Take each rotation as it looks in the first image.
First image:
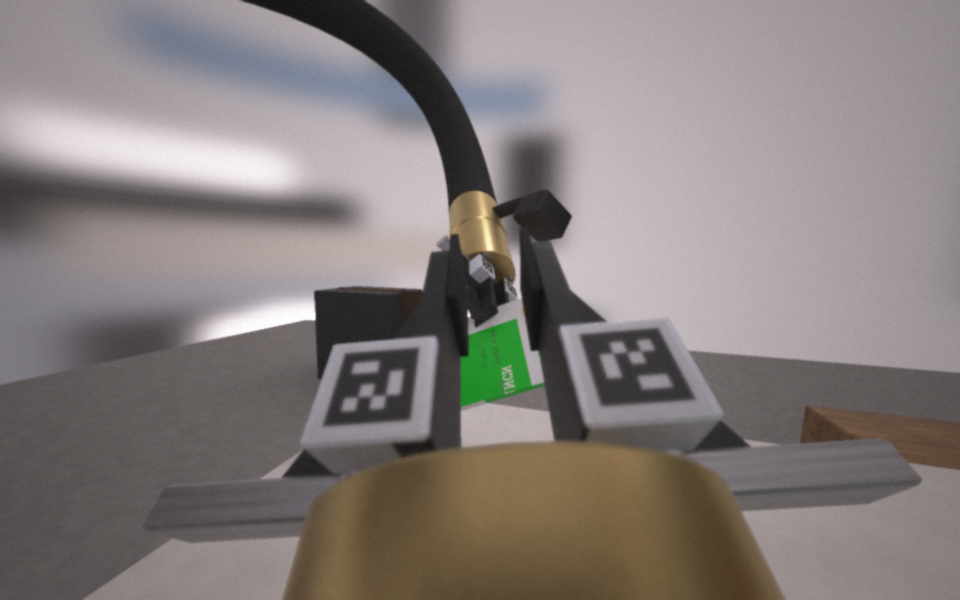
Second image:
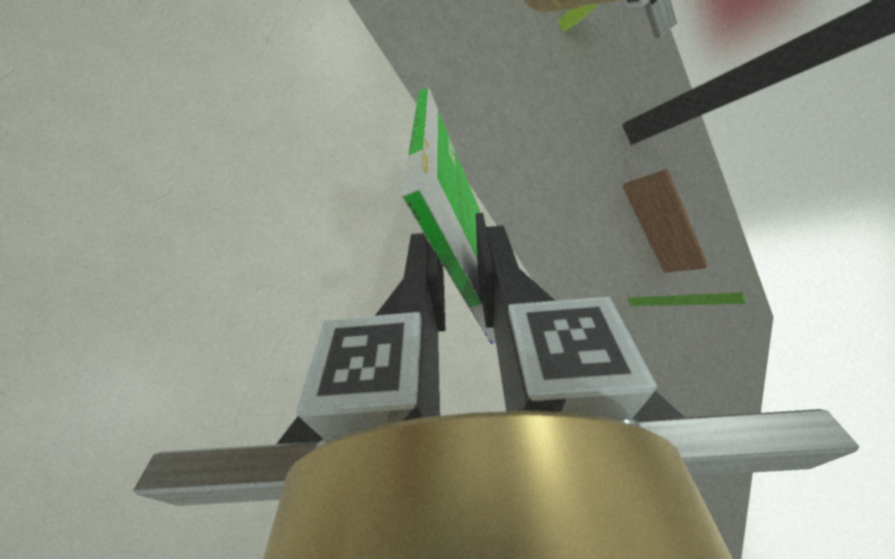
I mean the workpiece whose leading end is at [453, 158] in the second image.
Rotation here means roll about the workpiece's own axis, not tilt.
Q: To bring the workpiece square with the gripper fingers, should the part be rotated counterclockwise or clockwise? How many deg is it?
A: 18 deg counterclockwise
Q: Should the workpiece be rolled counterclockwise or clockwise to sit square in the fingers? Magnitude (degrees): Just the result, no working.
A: 18 deg counterclockwise
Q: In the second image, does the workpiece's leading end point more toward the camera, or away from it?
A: Away
